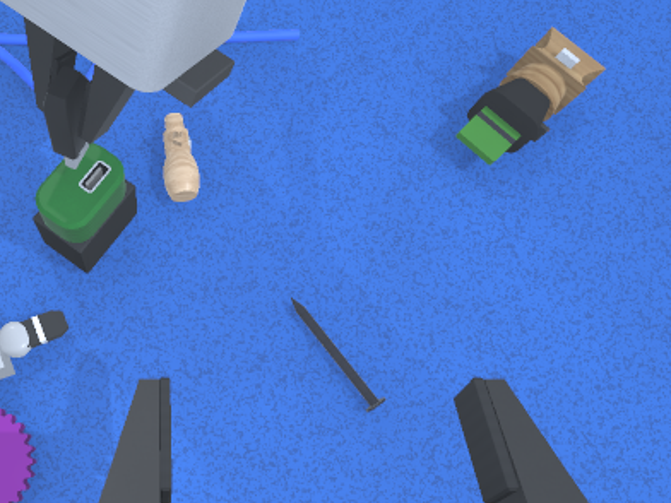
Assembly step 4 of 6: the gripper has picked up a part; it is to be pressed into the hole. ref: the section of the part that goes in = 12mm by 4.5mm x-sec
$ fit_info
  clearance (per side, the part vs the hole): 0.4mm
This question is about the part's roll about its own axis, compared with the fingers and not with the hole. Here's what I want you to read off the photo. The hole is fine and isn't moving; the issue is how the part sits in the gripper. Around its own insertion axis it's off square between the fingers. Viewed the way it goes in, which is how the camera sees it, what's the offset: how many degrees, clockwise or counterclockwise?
12 degrees counterclockwise

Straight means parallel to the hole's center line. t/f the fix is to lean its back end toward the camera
true

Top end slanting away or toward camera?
away

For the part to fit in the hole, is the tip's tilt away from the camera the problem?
No

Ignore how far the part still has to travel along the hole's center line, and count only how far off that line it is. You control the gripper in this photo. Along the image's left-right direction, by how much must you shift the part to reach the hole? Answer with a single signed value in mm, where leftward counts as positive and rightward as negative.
-5.2 mm

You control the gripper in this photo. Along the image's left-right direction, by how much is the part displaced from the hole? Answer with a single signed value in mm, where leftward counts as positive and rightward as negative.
+5.2 mm

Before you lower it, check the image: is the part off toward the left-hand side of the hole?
Yes

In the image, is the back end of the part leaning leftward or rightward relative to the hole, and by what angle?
Rightward, 2°

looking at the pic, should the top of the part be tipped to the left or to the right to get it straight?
left

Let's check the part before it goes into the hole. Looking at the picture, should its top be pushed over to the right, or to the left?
Left

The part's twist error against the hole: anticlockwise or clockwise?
The twist error is anticlockwise.

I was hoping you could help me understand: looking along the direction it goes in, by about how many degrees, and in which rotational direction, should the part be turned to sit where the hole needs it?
12° clockwise

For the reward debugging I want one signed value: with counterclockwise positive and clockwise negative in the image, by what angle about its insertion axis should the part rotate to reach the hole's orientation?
-12°

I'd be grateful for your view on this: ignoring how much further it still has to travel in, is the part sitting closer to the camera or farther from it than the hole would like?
farther
